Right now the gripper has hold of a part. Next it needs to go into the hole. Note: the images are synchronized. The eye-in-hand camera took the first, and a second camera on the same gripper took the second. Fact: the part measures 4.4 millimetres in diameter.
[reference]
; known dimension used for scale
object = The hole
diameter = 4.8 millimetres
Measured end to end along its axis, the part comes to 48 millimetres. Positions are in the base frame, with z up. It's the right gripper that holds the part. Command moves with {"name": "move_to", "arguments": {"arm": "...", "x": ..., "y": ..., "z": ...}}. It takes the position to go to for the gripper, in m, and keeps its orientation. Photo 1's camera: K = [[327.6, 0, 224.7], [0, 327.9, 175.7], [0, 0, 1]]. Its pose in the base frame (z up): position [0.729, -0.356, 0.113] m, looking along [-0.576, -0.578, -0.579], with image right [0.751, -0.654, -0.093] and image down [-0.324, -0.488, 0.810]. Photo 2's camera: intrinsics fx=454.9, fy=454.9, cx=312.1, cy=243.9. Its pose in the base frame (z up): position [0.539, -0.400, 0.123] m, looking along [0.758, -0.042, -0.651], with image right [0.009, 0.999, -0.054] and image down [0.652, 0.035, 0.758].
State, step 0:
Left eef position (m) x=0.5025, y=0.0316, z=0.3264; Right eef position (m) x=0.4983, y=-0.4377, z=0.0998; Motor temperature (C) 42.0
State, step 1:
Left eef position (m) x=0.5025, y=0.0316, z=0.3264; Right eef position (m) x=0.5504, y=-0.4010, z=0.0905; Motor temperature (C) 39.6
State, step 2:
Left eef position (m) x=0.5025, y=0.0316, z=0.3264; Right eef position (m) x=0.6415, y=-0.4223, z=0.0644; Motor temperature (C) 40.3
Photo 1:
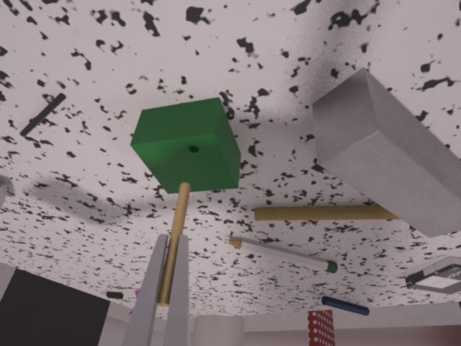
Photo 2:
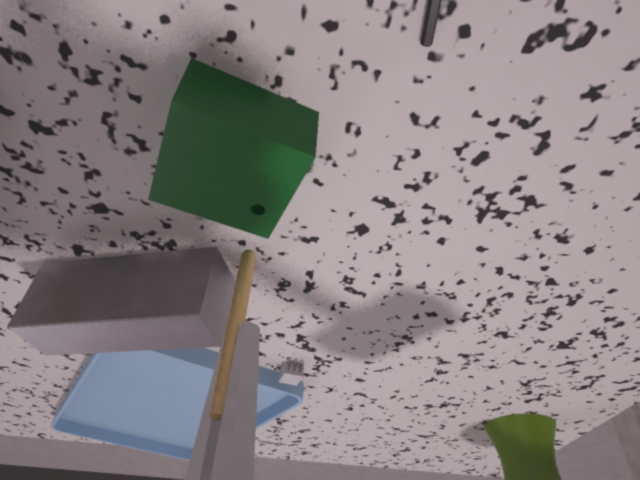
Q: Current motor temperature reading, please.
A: 40.3 C
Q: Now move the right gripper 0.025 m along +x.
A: {"name": "move_to", "arguments": {"arm": "right", "x": 0.6665, "y": -0.4223, "z": 0.0644}}
